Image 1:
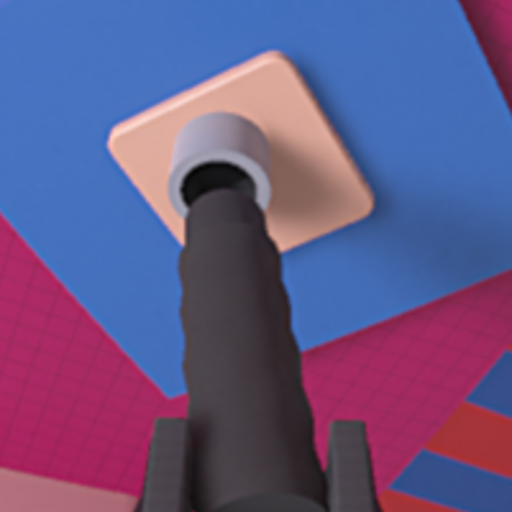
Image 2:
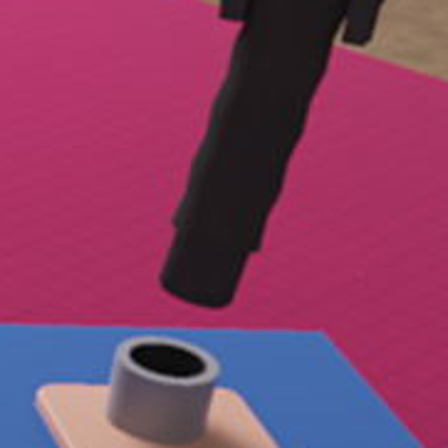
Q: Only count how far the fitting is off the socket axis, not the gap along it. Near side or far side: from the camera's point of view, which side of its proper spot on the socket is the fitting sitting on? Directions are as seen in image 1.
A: Near side
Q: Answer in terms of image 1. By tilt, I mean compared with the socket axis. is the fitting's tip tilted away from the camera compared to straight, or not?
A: yes
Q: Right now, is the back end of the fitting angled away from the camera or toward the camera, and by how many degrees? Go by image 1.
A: Toward the camera, 4 degrees
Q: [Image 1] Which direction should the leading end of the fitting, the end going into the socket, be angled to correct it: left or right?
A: right
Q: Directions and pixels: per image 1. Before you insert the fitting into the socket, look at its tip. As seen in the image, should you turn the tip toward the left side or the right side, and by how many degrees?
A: The right side, 6 degrees
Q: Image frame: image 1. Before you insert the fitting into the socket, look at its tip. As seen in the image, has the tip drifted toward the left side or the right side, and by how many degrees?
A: The left side, 6 degrees
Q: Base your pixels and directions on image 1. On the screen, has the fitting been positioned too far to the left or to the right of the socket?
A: It has been positioned too far to the right.
